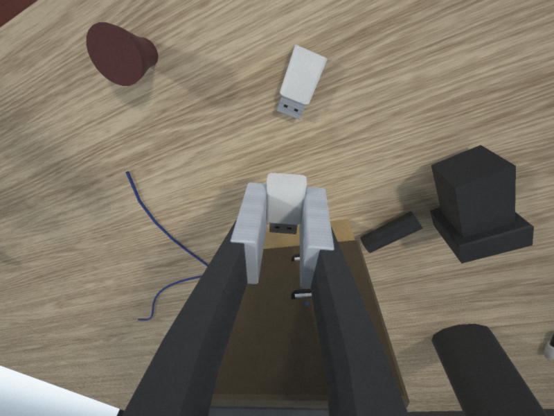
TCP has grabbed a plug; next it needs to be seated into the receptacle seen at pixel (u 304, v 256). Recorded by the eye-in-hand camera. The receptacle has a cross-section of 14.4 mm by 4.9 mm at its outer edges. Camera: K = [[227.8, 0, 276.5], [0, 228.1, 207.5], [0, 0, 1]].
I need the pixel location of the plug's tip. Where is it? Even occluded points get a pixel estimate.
[283, 230]
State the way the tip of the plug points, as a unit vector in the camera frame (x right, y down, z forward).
[-0.04, 0.76, 0.65]
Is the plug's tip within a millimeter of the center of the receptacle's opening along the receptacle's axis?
No
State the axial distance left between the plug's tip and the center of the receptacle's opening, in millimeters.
18 mm
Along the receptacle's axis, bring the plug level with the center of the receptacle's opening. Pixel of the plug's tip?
[288, 253]
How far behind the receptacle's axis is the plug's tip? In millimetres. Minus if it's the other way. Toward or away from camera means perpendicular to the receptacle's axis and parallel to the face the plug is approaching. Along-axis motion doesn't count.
5
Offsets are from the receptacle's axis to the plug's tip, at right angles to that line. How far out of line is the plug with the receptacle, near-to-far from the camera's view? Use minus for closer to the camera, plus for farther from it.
+5 mm
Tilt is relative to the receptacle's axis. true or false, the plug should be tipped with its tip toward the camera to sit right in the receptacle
true
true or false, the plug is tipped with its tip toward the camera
false
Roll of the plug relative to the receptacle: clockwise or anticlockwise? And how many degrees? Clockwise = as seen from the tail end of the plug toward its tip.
Clockwise, 1°
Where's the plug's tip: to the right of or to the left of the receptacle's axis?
Left
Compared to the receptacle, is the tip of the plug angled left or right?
Left.
